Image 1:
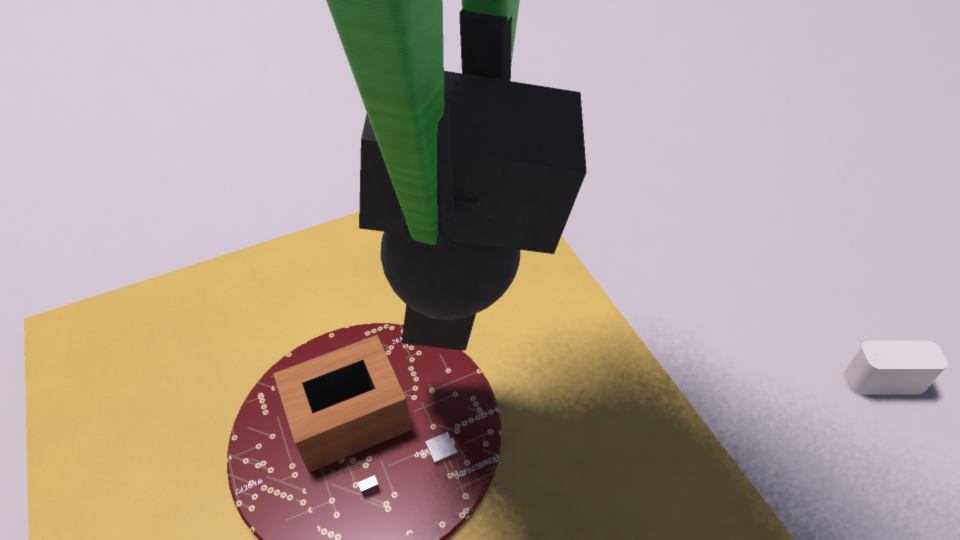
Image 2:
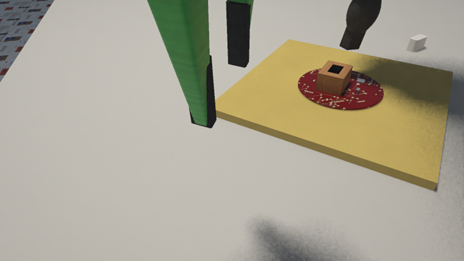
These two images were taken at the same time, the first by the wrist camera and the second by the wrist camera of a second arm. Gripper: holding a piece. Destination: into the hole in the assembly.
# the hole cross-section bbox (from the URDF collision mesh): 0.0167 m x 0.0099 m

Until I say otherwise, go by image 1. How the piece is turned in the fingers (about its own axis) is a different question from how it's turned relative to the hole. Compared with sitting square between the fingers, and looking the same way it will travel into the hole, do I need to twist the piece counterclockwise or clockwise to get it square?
clockwise
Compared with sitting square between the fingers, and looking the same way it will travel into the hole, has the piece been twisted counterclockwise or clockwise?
counterclockwise
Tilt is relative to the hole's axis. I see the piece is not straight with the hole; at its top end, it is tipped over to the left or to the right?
It is tipped to the right.
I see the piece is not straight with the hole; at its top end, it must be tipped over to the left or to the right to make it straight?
It must be tipped to the left.
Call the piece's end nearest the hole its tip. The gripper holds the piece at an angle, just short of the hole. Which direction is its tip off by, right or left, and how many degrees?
Left, 8 degrees
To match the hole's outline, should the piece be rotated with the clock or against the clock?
against
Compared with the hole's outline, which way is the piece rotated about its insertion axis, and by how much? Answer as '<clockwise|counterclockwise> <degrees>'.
clockwise 27
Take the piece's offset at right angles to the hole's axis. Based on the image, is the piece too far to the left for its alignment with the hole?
No
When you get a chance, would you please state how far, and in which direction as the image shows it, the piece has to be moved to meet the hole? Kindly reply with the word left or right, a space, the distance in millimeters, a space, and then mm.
left 26.7 mm
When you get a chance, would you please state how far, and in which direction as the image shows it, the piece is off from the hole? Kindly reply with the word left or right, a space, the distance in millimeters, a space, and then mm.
right 26.7 mm
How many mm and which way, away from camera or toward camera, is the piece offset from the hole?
2.5 mm away from the camera.
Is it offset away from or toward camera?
Away
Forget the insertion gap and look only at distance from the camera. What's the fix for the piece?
Move it toward the camera.
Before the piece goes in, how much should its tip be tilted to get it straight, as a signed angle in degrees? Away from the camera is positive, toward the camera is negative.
-7°
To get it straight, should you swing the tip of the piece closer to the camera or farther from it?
closer
